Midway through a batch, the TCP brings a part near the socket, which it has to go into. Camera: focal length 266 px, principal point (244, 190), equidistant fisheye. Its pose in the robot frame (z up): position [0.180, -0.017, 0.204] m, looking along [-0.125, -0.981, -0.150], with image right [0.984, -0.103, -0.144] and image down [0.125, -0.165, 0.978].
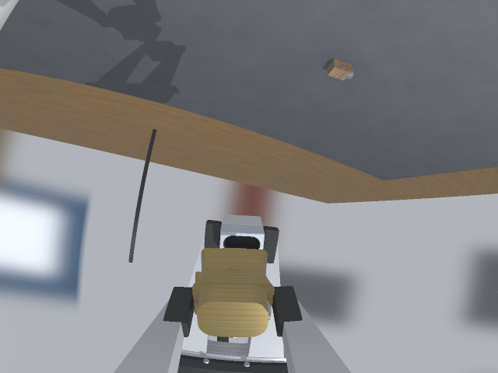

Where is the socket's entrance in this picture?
(241, 244)

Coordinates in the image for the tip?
(234, 253)

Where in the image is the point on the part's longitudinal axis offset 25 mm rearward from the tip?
(233, 274)

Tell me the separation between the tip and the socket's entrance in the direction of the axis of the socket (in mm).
12.2

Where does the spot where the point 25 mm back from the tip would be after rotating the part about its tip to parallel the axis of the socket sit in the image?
(233, 273)

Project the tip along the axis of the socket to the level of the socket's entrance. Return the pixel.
(234, 245)

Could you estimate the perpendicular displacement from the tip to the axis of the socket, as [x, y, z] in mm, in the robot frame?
[4.9, -0.5, -1.0]

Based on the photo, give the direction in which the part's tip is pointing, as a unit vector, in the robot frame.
[-0.18, -0.90, -0.41]

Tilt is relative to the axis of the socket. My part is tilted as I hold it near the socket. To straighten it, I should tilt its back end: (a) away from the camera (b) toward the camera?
b

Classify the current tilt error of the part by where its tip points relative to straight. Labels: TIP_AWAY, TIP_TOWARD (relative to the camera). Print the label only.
TIP_TOWARD

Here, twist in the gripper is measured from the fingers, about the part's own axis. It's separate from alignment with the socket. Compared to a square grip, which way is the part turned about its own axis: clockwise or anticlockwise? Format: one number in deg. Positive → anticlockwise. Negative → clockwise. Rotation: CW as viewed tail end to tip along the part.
-2.2

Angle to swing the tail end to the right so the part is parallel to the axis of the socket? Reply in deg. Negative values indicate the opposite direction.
0.1

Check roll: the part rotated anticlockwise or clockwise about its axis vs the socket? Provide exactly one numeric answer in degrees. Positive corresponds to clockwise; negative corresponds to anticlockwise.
-1.9

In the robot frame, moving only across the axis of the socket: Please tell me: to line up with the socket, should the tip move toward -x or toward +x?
+x
